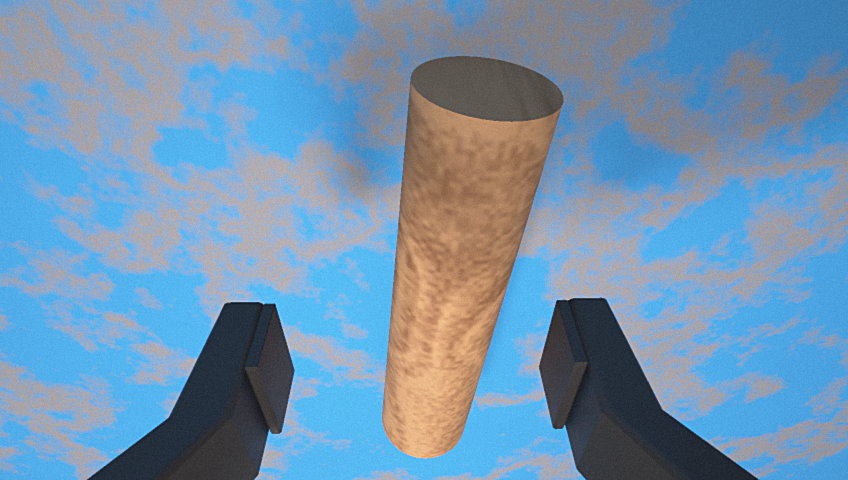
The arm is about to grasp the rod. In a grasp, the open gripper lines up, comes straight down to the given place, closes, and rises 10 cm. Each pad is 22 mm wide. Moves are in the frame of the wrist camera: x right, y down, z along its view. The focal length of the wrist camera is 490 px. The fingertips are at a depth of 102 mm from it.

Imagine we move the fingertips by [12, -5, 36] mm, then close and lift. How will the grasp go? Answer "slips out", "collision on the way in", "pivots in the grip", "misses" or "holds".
holds
